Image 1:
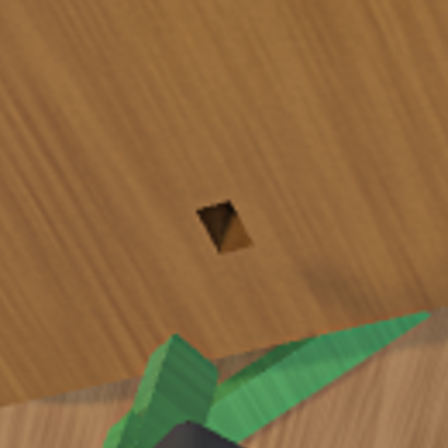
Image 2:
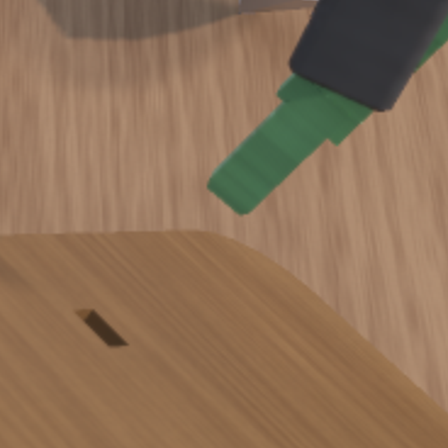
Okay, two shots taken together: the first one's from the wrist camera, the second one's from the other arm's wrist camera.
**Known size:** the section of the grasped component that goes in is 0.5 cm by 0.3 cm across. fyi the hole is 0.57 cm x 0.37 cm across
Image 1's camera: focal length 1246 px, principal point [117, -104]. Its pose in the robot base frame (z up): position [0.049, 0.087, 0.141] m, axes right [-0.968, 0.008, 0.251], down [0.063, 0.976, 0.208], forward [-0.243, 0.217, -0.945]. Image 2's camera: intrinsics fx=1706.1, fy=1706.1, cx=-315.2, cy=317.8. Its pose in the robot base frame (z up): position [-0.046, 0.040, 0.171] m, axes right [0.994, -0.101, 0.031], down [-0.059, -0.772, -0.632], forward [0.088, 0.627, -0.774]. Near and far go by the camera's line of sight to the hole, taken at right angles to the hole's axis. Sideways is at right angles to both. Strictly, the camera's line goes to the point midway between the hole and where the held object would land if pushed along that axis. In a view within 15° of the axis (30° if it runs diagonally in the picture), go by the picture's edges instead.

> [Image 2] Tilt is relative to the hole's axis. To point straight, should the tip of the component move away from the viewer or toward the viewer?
toward

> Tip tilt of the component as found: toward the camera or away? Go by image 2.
As found, the tip is tilted 4° away from the camera.

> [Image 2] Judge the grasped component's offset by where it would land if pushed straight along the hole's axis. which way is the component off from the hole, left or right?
right

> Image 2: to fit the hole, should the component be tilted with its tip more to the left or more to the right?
right

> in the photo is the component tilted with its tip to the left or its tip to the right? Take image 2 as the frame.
left

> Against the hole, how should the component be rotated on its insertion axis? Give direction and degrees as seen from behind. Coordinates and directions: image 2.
Clockwise 28°

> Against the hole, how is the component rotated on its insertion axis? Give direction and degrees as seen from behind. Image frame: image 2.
Anticlockwise 28°

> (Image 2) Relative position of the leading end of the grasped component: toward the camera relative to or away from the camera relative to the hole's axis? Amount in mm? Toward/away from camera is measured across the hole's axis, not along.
Toward, 1 mm
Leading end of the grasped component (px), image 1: [186, 358]
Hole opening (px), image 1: [224, 227]
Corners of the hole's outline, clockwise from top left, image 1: [195, 209], [230, 200], [254, 245], [219, 254]
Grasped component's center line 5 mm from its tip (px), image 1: [174, 397]
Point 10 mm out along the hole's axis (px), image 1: [212, 301]
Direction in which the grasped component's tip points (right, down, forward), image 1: [0.25, -0.28, 0.93]
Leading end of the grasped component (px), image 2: [225, 197]
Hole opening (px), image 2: [101, 327]
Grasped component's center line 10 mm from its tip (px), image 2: [299, 124]
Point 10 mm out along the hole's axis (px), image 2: [156, 253]
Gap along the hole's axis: 19 mm
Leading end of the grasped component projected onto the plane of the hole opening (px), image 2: [115, 342]
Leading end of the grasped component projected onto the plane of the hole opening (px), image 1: [214, 210]

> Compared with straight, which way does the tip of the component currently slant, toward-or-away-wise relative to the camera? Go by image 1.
Away from the camera

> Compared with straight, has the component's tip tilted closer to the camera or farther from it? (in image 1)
Farther from the camera.
